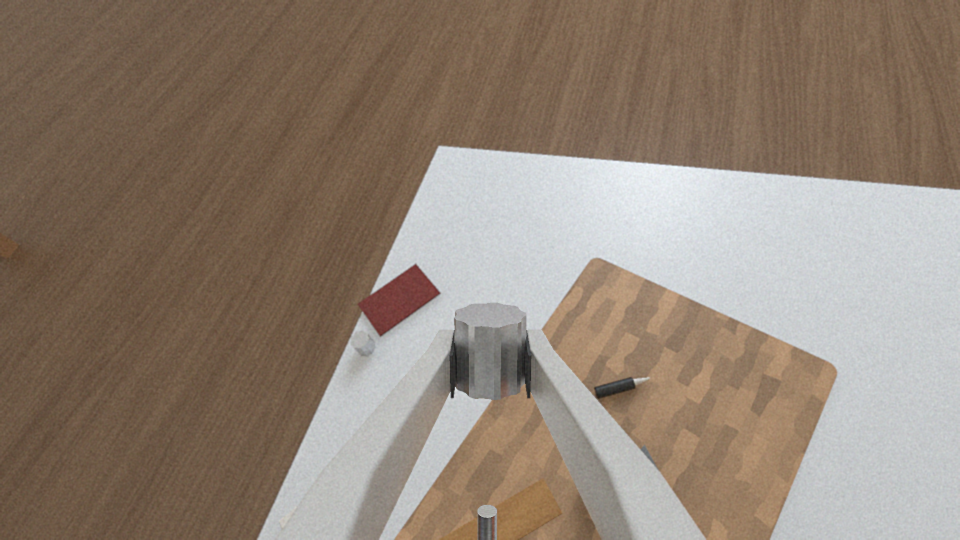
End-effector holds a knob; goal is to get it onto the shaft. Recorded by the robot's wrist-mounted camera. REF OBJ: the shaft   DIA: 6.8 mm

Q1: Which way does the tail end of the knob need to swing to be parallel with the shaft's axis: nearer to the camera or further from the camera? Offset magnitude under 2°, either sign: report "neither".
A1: Further

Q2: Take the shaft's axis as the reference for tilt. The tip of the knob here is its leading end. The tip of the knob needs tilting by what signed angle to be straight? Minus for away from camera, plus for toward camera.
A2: +4°

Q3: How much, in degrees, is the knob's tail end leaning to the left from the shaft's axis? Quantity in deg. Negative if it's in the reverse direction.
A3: 0
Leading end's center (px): (489, 383)
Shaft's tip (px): (487, 511)
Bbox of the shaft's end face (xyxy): [477, 504, 497, 517]
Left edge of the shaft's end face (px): (477, 511)
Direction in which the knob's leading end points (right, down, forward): [0.00, 0.97, 0.26]
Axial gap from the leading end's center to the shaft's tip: 46.1 mm
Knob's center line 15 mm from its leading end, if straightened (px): (489, 339)
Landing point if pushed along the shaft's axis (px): (489, 509)
